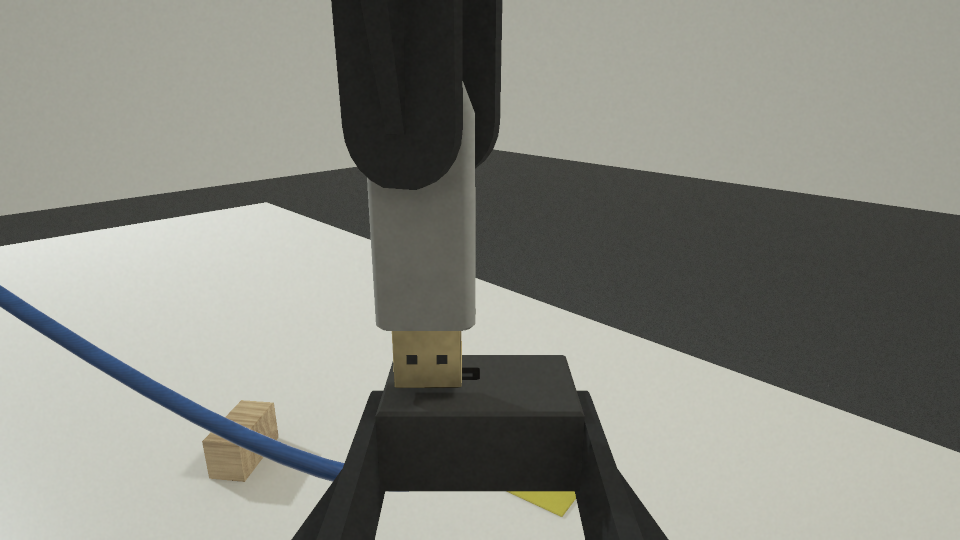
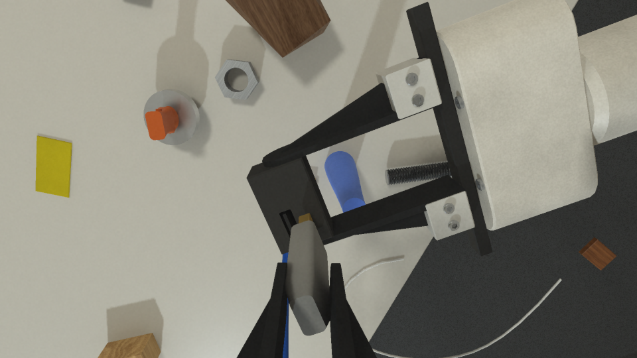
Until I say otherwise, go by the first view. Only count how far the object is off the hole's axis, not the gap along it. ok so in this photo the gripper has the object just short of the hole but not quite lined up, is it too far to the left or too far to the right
too far to the left
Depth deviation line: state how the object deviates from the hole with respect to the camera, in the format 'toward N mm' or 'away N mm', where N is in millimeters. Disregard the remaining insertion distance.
toward 6.8 mm
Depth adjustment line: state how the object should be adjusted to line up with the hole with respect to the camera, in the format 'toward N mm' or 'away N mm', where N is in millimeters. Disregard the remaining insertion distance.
away 6.8 mm
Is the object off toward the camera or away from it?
toward
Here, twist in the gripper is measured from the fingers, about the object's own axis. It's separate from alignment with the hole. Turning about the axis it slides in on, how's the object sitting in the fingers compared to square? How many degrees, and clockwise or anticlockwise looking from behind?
22 degrees anticlockwise
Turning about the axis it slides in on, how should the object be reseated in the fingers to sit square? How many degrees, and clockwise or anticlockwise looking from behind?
22 degrees clockwise
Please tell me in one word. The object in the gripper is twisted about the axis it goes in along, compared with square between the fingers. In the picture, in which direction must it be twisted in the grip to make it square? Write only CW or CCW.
CW
